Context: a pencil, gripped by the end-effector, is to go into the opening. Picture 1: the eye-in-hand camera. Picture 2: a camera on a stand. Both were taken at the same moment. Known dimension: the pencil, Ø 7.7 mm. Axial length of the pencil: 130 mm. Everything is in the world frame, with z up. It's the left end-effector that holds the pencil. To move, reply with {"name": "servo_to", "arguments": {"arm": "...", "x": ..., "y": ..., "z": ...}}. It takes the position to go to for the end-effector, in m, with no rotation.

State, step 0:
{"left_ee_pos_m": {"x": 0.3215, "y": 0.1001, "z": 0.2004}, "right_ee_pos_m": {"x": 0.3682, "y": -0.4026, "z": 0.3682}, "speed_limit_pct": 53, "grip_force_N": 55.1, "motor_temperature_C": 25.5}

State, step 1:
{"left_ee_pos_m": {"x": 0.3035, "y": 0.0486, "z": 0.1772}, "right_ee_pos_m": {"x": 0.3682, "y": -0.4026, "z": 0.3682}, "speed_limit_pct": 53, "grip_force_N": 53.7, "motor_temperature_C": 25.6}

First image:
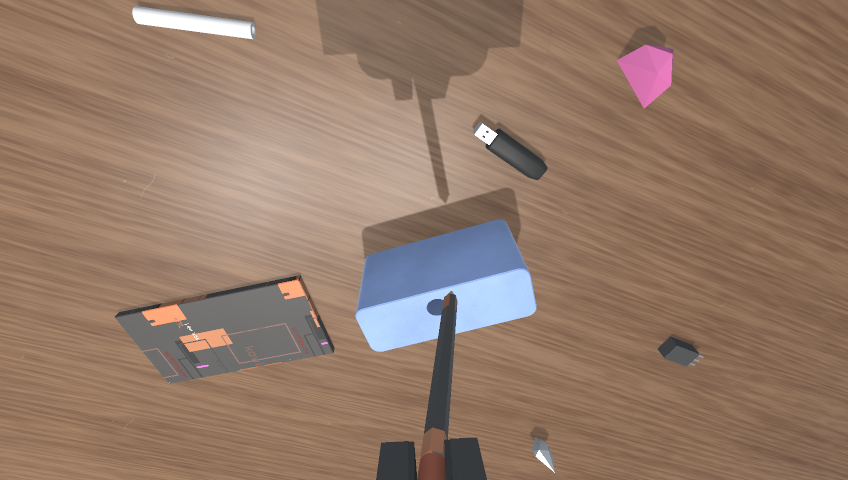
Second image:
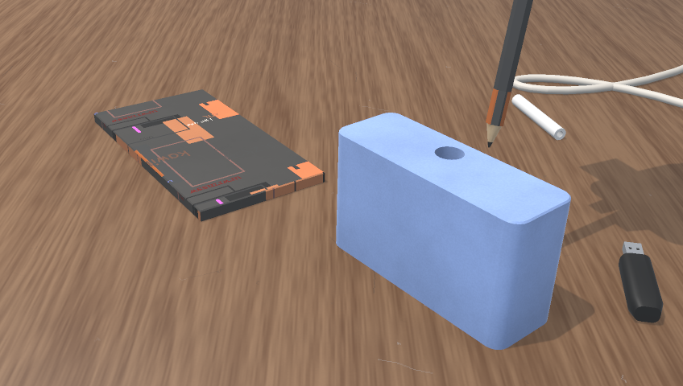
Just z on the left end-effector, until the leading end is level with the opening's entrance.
{"name": "servo_to", "arguments": {"arm": "left", "x": 0.3035, "y": 0.0486, "z": 0.1736}}
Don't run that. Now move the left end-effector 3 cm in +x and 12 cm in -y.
{"name": "servo_to", "arguments": {"arm": "left", "x": 0.3335, "y": -0.0714, "z": 0.1772}}
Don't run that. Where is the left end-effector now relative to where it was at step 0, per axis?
{"x": -0.0180, "y": -0.0515, "z": -0.0232}
